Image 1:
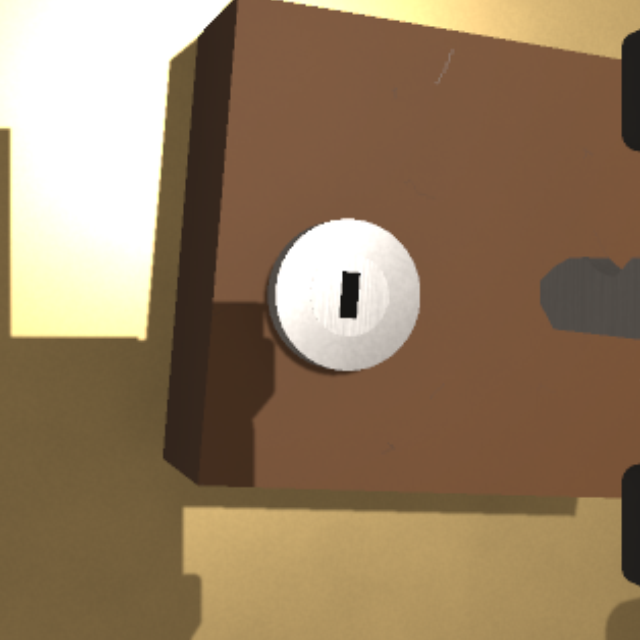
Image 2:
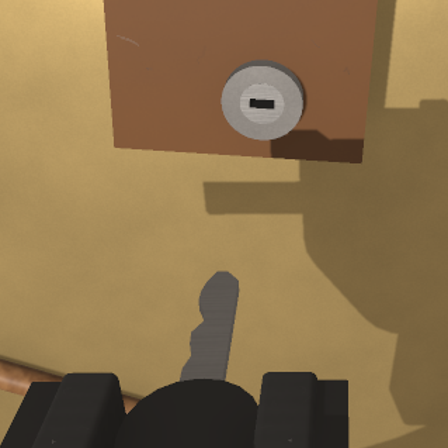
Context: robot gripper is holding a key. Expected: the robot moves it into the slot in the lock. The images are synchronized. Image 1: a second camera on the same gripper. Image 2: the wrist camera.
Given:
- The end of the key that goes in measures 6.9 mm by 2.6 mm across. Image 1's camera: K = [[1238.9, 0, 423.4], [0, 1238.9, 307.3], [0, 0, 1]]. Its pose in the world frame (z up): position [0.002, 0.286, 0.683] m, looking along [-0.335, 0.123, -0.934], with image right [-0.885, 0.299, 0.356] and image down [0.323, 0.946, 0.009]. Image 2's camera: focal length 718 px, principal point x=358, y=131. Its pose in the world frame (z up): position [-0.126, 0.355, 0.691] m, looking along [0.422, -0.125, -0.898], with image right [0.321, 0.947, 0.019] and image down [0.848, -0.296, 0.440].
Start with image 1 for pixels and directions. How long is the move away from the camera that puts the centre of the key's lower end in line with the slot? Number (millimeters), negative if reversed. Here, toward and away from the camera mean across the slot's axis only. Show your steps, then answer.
Image 1: tip at x=551, y=291, slot at x=349, y=295
Image 2: tip at x=222, y=276, slot at x=262, y=103
Let g be the gap along the axis, d the offset away from image 1's camera, and s the offset downward in image 1
s ≈ -0.3 mm
In image 1 it looks 19.7 mm out along the axis: 0.3 g + 0.95 d = 19.7
In image 2 it looks 35.1 mm out along the axis: 0.42 g - 0.87 d - 0.26 s = 35.1
Solving: g = 76.4 mm, d = -3.4 mm
Final answer: 3.4
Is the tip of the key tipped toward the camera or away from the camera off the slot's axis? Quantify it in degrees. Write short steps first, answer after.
Tip at x=551, y=291
10 mm back along its center line: x=602, y=294
If it were straight, that would be at x=602, y=291
The difference has a component of 0.1 px away from the camera
At about 9.79 px/mm, that's 0.1 / 9.79 = 0.0 mm
Its rear end leans asin(0.0 / 10) = 0° that way
Final answer: 0°
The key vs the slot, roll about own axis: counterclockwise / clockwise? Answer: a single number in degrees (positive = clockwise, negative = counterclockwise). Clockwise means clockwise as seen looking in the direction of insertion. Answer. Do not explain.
-5
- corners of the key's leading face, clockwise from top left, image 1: x=540, y=281, x=564, y=281, x=563, y=302, x=539, y=302
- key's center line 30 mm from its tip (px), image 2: x=200, y=392
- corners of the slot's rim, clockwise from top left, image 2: x=249, y=98, x=274, y=100, x=274, y=109, x=249, y=107
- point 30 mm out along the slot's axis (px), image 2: x=250, y=151
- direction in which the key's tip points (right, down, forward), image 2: [-0.05, -0.44, 0.90]
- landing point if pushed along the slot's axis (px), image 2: x=261, y=114
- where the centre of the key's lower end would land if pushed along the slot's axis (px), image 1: x=328, y=293
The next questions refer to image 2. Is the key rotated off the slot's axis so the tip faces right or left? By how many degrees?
left, 2°
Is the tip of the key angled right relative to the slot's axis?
no
